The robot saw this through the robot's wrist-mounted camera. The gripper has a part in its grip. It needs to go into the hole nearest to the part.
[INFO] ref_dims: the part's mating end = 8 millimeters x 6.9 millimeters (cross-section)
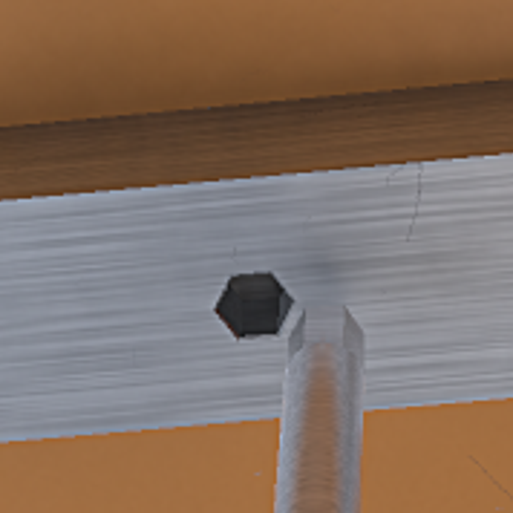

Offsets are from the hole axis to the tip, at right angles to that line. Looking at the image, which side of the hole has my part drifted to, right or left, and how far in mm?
Right, 7.7 mm
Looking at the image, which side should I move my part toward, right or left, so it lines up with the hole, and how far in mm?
Left, 7.7 mm
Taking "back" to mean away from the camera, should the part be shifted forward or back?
back
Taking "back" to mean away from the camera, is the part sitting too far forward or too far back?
too far forward
